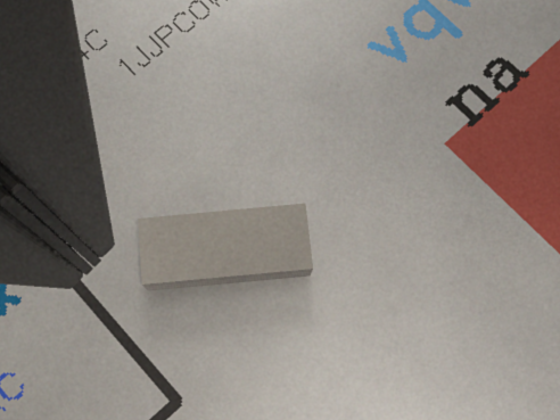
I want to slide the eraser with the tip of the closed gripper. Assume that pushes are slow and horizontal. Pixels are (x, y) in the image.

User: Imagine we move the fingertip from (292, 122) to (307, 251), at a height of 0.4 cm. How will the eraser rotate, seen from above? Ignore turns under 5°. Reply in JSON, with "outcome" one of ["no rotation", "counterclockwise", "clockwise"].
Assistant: {"outcome": "clockwise"}
